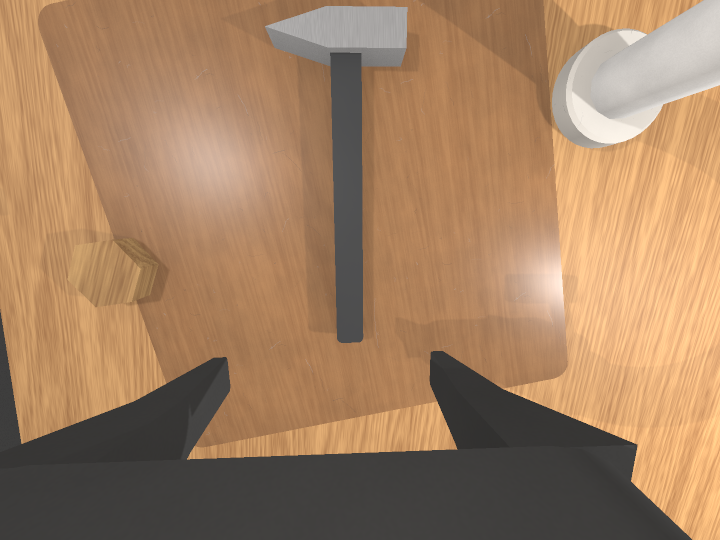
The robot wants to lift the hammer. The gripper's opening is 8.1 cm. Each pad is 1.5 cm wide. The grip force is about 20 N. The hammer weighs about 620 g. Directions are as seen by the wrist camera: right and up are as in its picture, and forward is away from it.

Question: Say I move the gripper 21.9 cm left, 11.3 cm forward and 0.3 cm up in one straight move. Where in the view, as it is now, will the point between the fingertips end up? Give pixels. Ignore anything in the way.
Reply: (72, 316)

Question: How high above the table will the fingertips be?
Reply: 5.5 cm

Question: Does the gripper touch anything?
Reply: No
